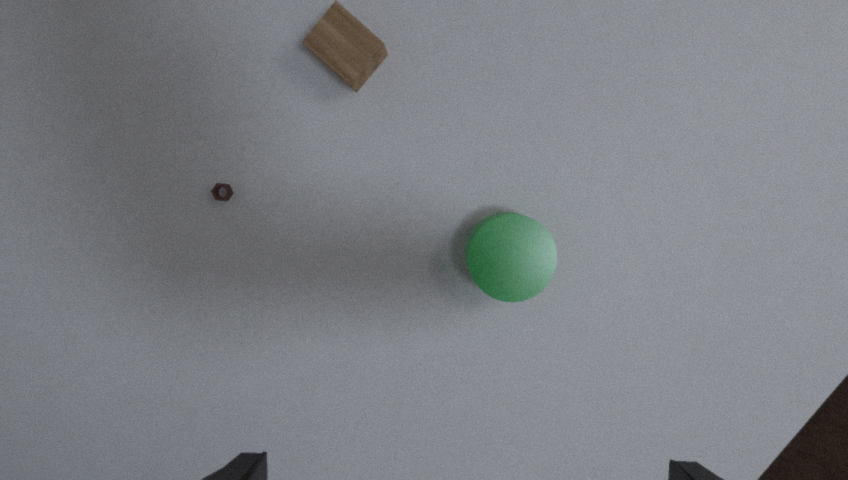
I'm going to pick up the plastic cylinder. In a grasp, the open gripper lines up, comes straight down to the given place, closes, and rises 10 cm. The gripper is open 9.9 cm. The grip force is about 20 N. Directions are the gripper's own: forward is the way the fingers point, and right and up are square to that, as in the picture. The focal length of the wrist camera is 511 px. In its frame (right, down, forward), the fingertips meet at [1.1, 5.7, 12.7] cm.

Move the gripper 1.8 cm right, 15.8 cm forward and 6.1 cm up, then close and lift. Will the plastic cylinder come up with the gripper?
No.

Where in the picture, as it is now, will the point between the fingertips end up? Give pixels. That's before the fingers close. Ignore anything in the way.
[482, 203]

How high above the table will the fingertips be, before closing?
1.3 cm

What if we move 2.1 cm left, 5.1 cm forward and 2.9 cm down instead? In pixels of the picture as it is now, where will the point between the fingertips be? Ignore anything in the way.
[396, 466]

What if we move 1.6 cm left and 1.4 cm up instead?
[402, 414]

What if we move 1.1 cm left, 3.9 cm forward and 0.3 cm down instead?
[424, 412]

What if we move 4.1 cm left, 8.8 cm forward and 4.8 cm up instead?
[354, 240]

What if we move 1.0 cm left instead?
[424, 468]

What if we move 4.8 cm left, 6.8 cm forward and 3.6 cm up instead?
[327, 276]
